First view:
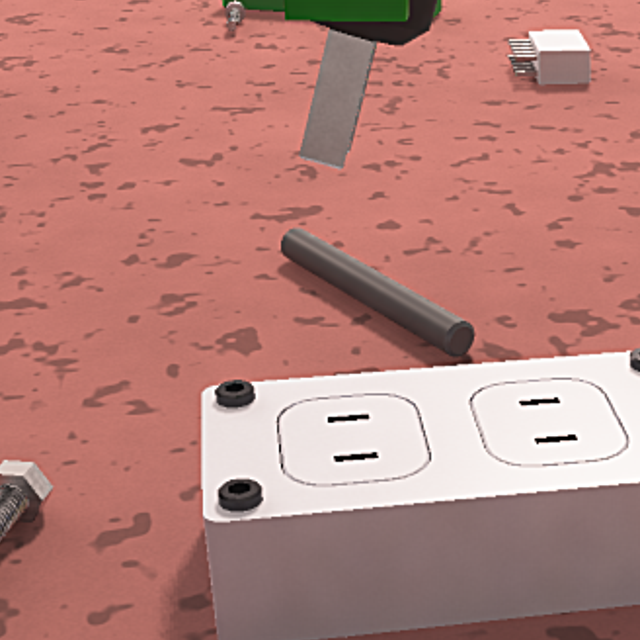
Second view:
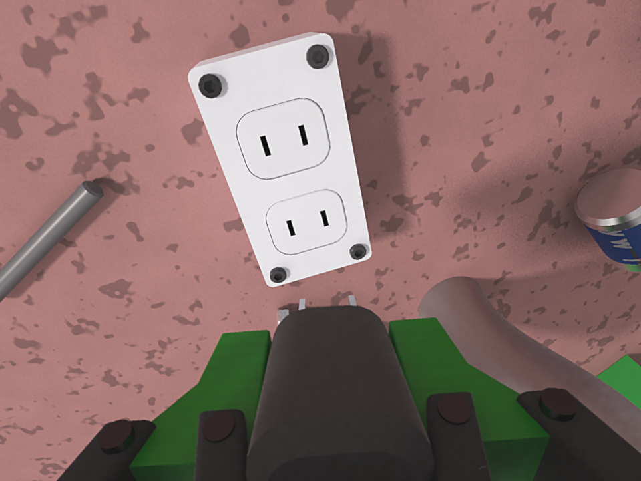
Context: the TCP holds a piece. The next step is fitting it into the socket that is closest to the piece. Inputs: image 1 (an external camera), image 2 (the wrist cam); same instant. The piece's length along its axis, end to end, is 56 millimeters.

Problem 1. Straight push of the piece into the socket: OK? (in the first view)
No. Swing the piece's tail end 17° to the left and 7° nearer to the camera, pivoting on its tip. Turn it 10° anticlockwise, as seen from its tail end. Move the piece 1.6 mm to the right and 1.8 mm nearer to the camera. Then push it straight in.
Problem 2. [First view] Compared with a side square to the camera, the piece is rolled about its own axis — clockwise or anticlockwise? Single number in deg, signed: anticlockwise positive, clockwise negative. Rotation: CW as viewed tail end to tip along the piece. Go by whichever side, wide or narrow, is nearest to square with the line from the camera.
-2
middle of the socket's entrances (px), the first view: (352, 437)
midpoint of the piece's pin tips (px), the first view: (325, 155)
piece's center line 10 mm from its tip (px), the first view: (341, 86)
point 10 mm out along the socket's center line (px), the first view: (349, 380)
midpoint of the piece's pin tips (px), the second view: (327, 307)
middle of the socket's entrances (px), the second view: (307, 223)
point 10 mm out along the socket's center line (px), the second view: (312, 236)
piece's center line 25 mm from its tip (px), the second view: (331, 360)
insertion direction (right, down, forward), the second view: [-0.18, -0.49, 0.85]
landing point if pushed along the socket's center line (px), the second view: (303, 228)
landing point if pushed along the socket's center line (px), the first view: (342, 432)
